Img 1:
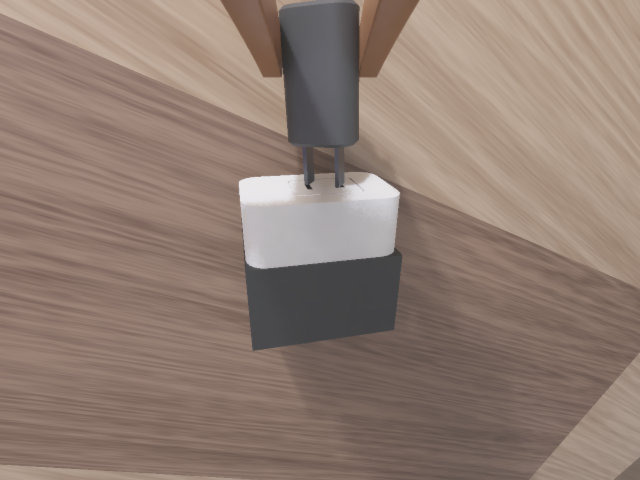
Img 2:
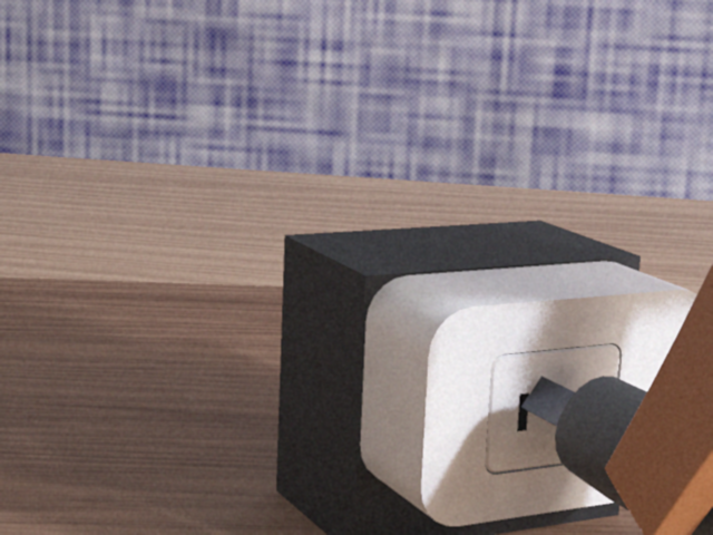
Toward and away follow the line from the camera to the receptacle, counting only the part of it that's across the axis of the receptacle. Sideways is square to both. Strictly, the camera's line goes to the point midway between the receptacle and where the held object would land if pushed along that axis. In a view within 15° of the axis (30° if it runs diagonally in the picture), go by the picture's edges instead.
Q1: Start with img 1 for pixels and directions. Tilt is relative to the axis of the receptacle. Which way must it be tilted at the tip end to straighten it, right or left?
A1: left
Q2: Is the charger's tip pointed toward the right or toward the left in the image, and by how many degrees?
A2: Toward the right, 2°
